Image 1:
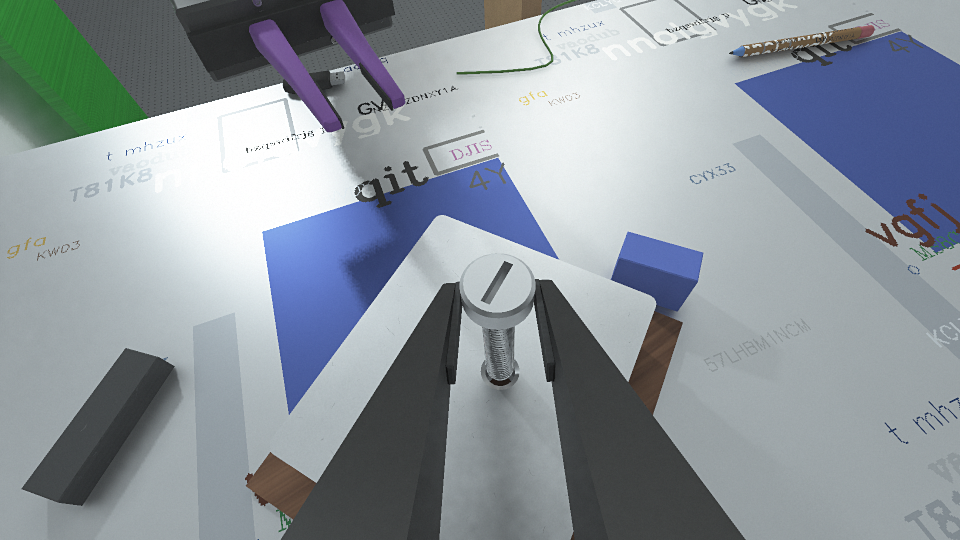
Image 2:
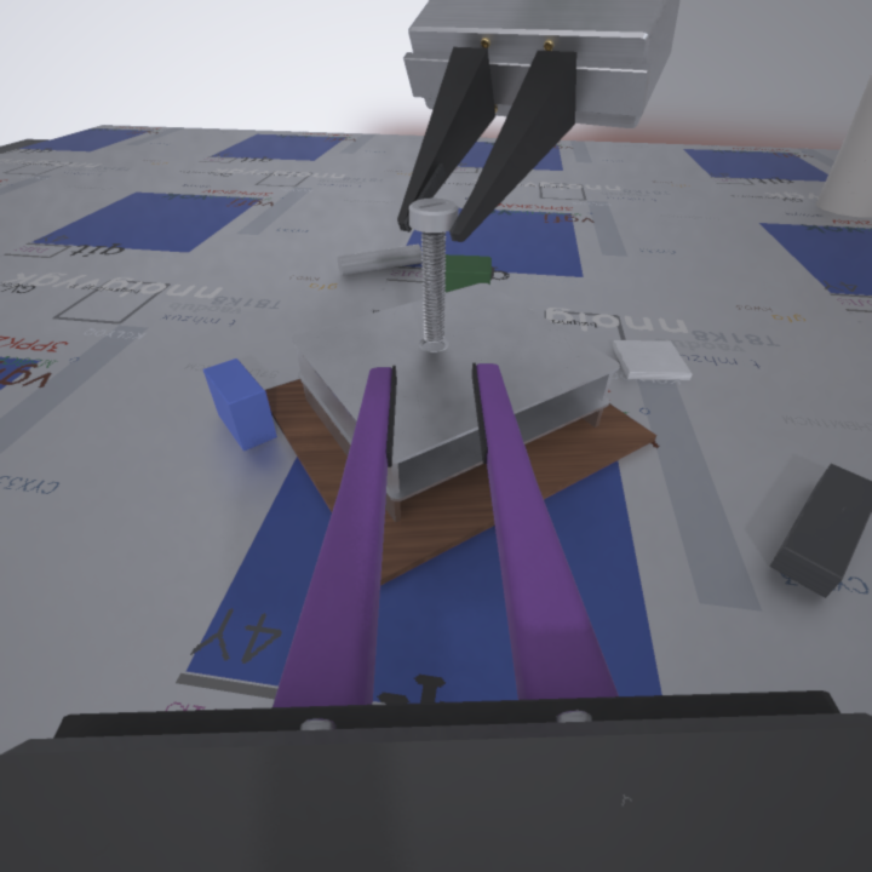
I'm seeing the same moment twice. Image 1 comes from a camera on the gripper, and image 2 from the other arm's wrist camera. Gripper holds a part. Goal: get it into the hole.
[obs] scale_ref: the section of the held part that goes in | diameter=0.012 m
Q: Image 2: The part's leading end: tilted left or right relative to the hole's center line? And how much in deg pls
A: 0°
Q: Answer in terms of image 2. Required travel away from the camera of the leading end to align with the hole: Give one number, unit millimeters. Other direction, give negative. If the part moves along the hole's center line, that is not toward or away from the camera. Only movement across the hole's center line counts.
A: 0.0
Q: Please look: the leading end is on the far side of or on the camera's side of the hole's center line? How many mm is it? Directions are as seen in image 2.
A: 0.0 mm
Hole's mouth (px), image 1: [500, 370]
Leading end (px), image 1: [499, 367]
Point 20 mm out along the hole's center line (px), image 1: [499, 353]
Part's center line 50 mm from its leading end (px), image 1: [498, 313]
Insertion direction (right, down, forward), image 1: [0.05, 0.54, 0.84]
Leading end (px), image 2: [433, 338]
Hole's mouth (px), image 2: [433, 344]
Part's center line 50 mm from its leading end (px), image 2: [433, 247]
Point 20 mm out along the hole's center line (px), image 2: [433, 311]
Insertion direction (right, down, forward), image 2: [0.00, 0.77, 0.64]
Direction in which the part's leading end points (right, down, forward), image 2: [0.00, 0.77, 0.64]
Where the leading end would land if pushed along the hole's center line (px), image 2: [433, 344]
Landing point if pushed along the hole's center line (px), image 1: [500, 370]
